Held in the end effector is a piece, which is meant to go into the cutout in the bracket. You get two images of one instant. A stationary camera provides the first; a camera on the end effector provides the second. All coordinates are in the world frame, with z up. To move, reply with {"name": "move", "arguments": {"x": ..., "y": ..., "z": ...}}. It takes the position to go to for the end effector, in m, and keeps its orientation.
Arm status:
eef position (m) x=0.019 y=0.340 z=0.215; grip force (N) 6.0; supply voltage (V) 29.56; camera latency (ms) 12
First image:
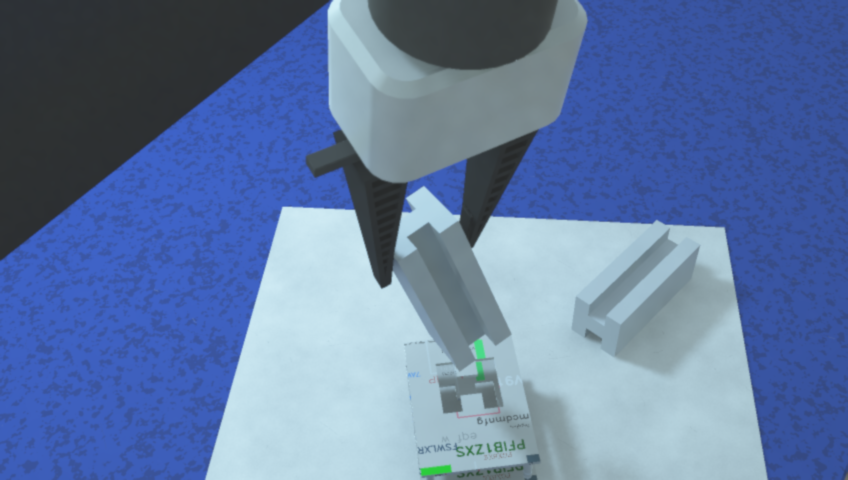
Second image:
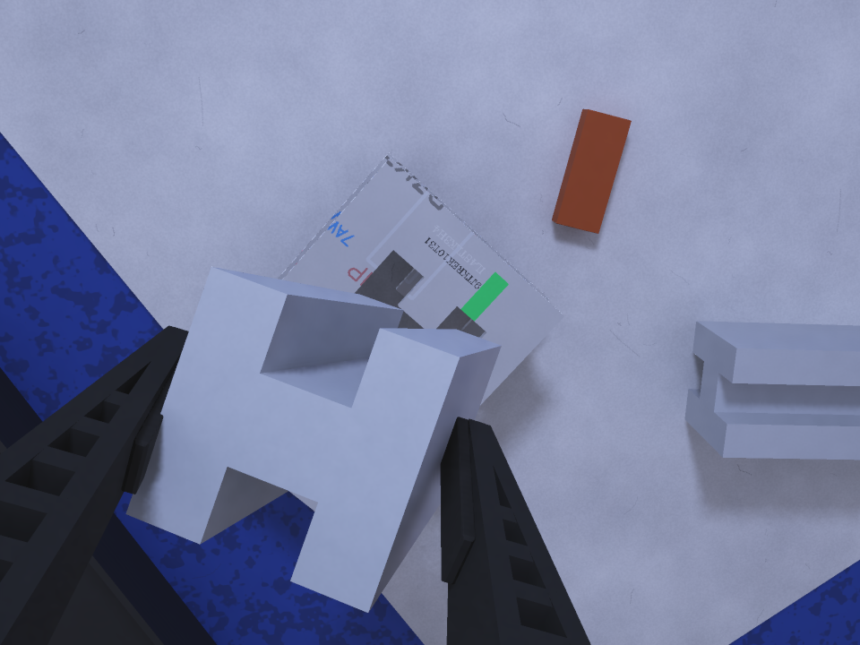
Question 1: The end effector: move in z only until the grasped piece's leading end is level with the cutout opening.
{"name": "move", "arguments": {"x": 0.019, "y": 0.340, "z": 0.164}}
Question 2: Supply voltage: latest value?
29.56 V
